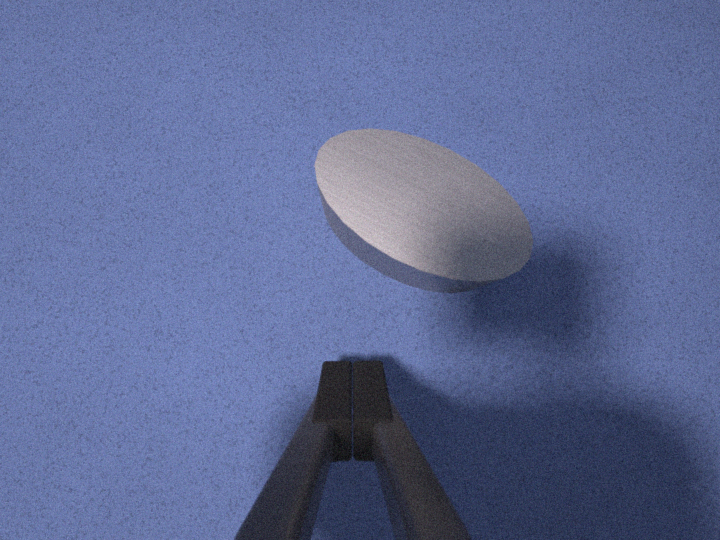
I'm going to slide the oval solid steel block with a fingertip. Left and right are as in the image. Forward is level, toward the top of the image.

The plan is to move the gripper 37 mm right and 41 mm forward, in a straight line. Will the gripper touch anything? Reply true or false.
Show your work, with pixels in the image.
Path of the gripper's tip: [352, 376] to [450, 263]
Height above the table: 14 mm to 14 mm
After 36 mm, a finger hits the oval solid steel block at [442, 286].
Answer: true
